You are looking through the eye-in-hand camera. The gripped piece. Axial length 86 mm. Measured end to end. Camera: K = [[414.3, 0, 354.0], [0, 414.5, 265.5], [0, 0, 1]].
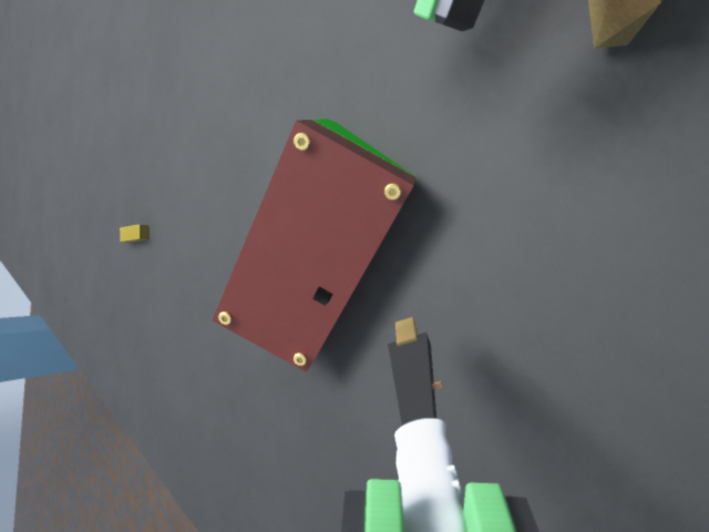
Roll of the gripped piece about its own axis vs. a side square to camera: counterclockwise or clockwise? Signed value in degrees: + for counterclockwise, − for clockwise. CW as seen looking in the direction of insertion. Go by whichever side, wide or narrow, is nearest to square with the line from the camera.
12

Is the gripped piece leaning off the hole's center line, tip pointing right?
No

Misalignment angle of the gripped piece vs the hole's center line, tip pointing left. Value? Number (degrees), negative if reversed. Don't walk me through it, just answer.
6

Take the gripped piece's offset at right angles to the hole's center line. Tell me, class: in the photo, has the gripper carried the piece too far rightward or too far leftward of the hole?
It has carried it too far rightward.

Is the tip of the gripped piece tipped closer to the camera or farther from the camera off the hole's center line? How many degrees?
2° farther

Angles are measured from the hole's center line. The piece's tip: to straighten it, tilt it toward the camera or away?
Toward, by 2°.

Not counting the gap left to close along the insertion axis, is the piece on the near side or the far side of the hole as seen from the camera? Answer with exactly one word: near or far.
near

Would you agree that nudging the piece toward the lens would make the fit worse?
Yes

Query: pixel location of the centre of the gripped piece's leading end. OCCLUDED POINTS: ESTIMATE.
[407, 327]

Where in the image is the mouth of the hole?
[322, 296]

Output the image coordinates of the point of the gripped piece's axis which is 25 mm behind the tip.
[412, 368]

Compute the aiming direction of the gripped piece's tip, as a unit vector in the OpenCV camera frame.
[0.06, -0.34, 0.94]

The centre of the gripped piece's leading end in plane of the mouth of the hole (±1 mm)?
No

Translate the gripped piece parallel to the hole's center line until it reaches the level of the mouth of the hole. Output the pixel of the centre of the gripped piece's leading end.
[410, 297]

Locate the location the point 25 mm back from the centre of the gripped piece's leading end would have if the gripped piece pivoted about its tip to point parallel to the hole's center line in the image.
[401, 368]
